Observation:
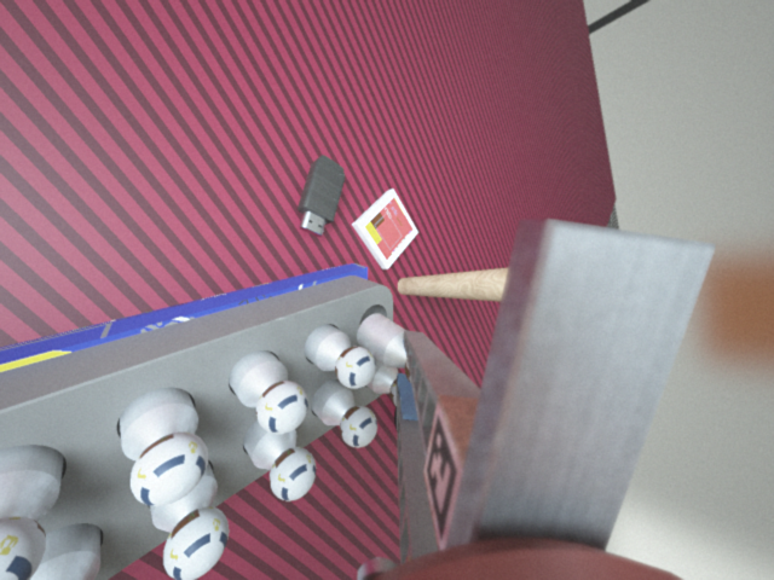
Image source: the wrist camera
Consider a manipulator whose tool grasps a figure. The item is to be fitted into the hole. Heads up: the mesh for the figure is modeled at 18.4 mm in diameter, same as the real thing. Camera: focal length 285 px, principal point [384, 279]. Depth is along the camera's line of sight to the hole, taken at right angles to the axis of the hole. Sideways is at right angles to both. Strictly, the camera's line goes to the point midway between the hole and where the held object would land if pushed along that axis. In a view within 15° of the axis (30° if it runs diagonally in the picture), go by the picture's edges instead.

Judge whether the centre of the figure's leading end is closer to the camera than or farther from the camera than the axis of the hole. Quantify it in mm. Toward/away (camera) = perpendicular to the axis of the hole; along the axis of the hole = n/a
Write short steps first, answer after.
Leading end at [370, 329], hole at [373, 322]
Gap along the axis ≈ 7.2 mm
Pushed straight in, it lands at [361, 324]
Its miss has a component of 9.5 px closer to the camera
Scale that way ≈ 1.3 px/mm
Offset = 9.5 / 1.3 = 7.3 mm
Final answer: 7.3 mm closer

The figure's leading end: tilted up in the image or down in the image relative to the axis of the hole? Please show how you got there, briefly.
Leading end at [370, 329]
20 mm back along its center line: [399, 350]
If it were straight, that would be at [400, 345]
The difference has a component of 4.9 px down in the image
At about 2.26 px/mm, that's 4.9 / 2.26 = 2.2 mm
Its rear end leans asin(2.2 / 20) = 6° that way, so its leading end points up in the image
Final answer: up
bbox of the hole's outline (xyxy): [359, 304, 387, 340]
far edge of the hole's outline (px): [384, 328]
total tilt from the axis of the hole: 7°
